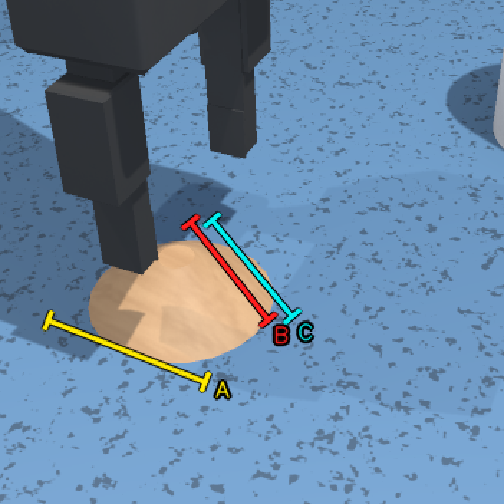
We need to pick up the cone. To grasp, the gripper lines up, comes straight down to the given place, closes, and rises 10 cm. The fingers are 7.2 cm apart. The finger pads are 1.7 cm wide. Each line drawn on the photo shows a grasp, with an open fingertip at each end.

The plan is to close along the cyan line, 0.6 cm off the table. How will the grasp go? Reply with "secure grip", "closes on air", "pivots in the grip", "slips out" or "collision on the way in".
slips out
